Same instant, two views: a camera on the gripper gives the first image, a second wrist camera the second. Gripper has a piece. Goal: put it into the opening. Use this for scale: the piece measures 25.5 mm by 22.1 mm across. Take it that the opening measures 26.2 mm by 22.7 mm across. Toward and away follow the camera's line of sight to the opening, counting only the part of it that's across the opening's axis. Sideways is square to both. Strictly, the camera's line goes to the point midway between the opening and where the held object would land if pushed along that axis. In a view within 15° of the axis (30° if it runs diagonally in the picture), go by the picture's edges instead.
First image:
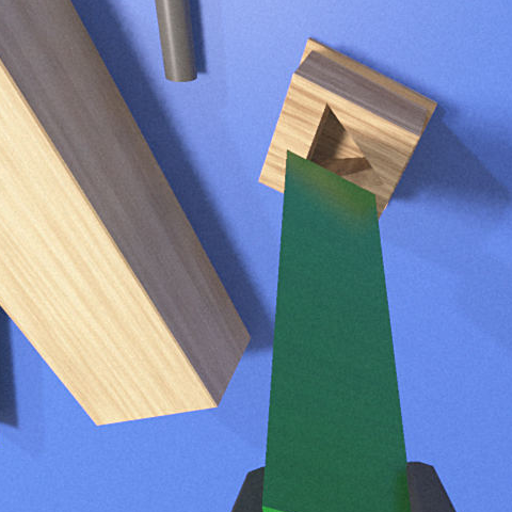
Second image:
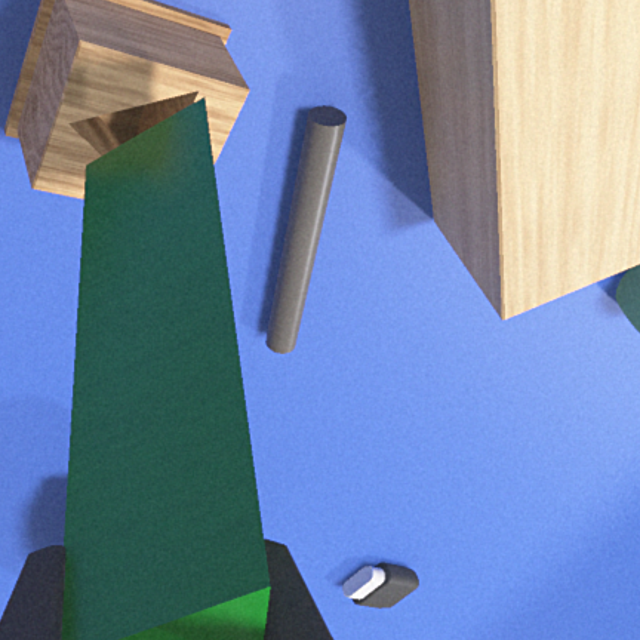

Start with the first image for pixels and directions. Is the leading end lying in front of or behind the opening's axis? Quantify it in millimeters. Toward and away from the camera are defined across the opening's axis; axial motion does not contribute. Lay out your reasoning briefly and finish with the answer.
The first image: leading end at (318, 195), opening at (335, 160)
The second image: leading end at (164, 163), opening at (139, 141)
Let g be the gap along the axis, d the offset away from the first image's camera, and s the offset to the right in the first image
s ≈ 0.1 mm
In the first image it looks 9.5 mm out along the axis: 0.42 g + 0.91 d = 9.5
In the second image it looks 5.4 mm out along the axis: 0.56 g - 0.6 d - 0.57 s = 5.4
Solving: g = 14.0 mm, d = 4.0 mm
Answer: Behind, 4.0 mm
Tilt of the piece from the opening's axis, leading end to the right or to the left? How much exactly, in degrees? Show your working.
Leading end at (318, 195)
50 mm back along its center line: (319, 319)
If it were straight, that would be at (268, 302)
The difference has a component of 53.8 px to the right
At about 4.9 px/mm, that's 53.8 / 4.9 = 11.0 mm
Its tail end leans asin(11.0 / 50) = 13° that way, so its leading end points to the left
Answer: Left, 13°
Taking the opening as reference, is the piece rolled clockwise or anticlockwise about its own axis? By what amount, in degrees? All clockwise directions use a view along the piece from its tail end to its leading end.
Anticlockwise, 23°
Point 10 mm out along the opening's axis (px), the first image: (327, 176)
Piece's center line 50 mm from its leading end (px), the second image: (174, 335)
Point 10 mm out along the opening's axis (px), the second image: (151, 169)
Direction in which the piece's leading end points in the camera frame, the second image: [-0.04, -0.73, 0.68]
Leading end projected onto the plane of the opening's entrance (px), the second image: (147, 123)
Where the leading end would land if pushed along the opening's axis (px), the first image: (329, 173)
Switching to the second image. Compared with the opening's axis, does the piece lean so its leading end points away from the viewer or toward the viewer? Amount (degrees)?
Away, 8°
